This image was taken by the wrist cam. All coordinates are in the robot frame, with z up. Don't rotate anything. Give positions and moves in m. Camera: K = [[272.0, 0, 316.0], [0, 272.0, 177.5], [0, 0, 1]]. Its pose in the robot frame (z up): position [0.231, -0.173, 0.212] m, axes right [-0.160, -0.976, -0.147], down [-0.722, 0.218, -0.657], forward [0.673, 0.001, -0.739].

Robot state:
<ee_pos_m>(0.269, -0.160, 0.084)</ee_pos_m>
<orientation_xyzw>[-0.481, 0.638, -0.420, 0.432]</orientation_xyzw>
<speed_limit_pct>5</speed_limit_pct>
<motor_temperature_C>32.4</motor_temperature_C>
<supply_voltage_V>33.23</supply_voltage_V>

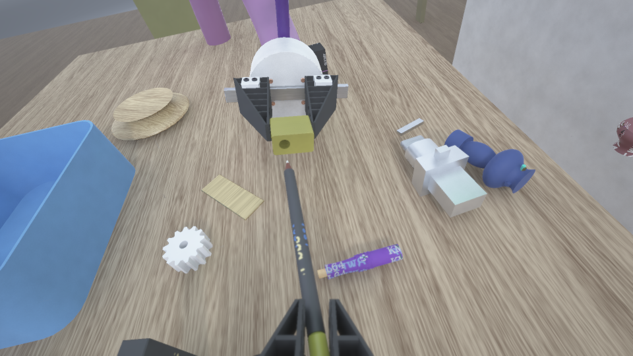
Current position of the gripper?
(0.269, -0.160, 0.084)
